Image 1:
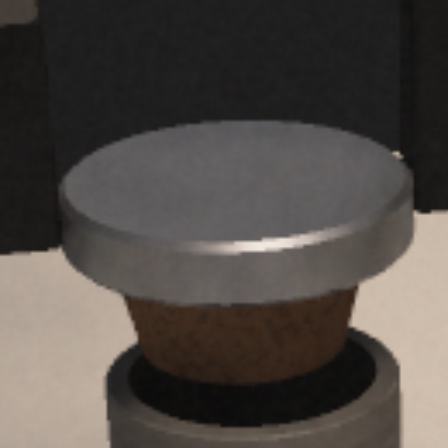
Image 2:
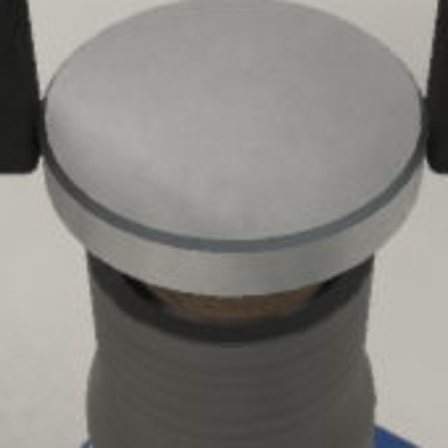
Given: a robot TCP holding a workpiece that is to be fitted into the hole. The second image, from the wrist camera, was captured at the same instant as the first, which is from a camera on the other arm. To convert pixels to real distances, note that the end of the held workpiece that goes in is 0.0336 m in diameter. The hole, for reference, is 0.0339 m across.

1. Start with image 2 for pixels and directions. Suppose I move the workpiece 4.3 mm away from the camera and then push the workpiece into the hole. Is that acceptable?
Yes. It's already straight, so go ahead.
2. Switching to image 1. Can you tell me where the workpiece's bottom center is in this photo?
(243, 340)
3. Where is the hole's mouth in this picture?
(252, 372)
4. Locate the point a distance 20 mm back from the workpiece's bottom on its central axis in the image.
(236, 202)
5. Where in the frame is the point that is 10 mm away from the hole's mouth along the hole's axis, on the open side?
(249, 303)
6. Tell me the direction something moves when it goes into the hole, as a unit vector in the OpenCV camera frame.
[0.02, 0.86, 0.51]
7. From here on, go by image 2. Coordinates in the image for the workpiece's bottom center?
(232, 237)
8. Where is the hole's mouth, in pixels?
(230, 228)
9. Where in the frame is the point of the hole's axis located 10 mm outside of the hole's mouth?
(230, 175)
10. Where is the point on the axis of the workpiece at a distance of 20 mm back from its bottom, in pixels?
(232, 124)
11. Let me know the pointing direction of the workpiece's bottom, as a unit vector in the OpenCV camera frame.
[0.01, 0.78, 0.63]
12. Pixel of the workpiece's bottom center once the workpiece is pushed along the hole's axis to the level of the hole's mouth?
(232, 251)
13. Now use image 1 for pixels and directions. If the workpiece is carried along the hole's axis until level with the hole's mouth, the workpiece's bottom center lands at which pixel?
(244, 359)
